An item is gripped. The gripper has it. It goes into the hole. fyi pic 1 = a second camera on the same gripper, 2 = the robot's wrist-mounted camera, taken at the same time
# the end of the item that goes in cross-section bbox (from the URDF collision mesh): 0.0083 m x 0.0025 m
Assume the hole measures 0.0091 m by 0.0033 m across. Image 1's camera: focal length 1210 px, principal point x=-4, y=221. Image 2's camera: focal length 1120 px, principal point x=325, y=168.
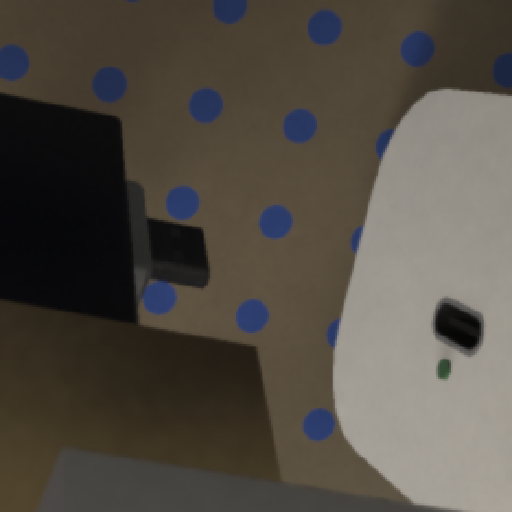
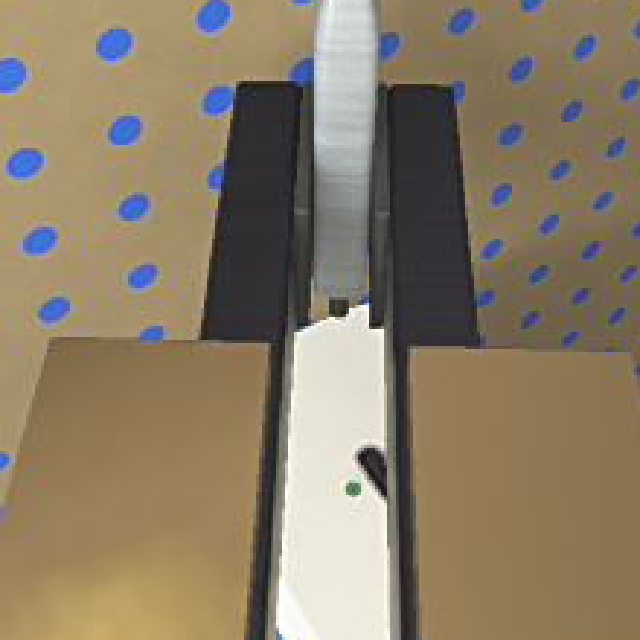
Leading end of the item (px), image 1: x=203, y=258
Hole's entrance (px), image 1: x=457, y=325
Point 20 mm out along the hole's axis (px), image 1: x=262, y=289
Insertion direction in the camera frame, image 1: [0.98, 0.18, 0.12]
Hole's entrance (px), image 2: x=382, y=474
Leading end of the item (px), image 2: x=339, y=294
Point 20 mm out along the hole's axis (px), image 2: x=389, y=375
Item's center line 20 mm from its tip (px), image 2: x=342, y=170
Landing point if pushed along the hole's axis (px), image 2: x=336, y=409
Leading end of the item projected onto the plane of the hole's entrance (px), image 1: x=406, y=296

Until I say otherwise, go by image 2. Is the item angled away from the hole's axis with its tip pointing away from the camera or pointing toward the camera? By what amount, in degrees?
0°

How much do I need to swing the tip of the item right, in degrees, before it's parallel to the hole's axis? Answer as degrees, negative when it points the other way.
0

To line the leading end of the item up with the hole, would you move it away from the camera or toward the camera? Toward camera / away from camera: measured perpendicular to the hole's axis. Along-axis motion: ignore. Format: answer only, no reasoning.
Toward

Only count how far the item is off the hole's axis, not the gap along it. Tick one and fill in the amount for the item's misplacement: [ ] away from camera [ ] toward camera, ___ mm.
Away from camera, 10 mm

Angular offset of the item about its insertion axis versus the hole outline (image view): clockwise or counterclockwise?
clockwise

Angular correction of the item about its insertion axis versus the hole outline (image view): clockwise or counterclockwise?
counterclockwise

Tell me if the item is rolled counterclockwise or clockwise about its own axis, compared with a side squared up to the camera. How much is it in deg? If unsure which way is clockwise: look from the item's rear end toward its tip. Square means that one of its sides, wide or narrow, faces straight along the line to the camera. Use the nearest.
0°

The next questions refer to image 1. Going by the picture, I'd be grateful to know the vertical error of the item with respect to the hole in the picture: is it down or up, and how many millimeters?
Up, 2 mm
